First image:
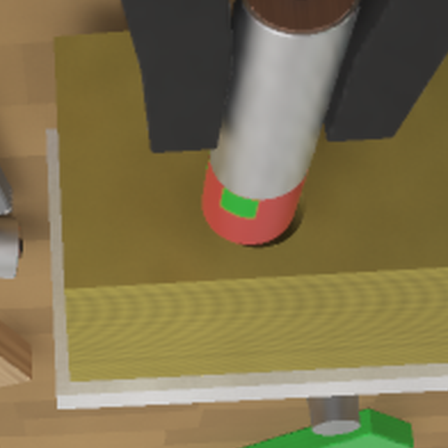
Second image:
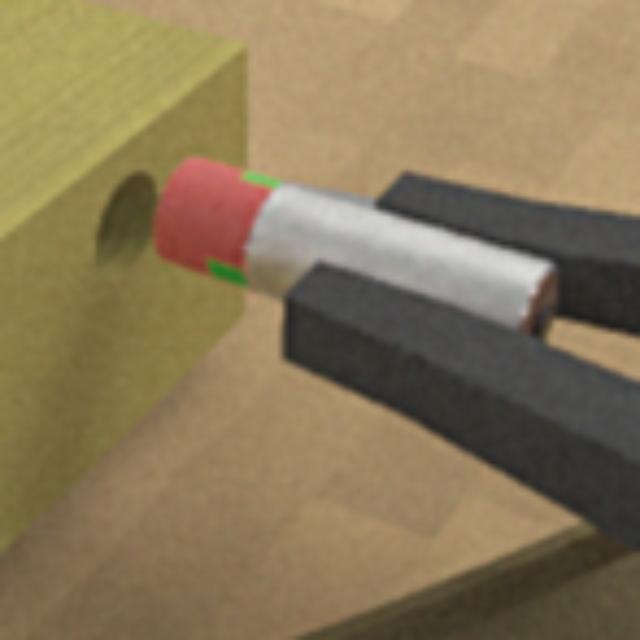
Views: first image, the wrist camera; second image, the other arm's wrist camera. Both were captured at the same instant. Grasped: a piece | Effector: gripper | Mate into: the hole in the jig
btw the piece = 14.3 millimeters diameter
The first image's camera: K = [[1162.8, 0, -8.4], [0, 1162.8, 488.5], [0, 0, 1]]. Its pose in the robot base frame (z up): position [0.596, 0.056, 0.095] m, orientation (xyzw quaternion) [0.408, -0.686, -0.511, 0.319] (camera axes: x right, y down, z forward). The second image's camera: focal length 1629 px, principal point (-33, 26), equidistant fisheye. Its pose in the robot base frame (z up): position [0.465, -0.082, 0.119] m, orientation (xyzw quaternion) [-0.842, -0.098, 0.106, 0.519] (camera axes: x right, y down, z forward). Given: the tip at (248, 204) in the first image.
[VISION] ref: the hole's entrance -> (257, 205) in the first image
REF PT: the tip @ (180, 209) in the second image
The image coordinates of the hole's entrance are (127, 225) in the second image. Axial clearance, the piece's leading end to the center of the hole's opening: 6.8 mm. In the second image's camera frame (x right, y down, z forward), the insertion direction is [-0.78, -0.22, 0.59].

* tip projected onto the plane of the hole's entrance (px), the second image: (137, 194)
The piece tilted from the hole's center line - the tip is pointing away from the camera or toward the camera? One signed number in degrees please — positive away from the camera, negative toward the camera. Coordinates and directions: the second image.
0
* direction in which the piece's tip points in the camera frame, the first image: [0.09, 0.27, 0.96]
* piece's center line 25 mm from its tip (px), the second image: (351, 264)
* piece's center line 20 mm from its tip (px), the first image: (265, 131)
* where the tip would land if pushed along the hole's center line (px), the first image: (243, 225)
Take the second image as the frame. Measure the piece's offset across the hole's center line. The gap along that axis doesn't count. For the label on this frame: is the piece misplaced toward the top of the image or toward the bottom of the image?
Top
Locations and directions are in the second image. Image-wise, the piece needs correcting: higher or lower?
Lower
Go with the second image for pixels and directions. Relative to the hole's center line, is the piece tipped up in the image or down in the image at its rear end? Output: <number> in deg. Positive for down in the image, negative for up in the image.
0
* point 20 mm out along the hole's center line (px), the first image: (276, 135)
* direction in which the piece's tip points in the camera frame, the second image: [-0.78, -0.22, 0.59]
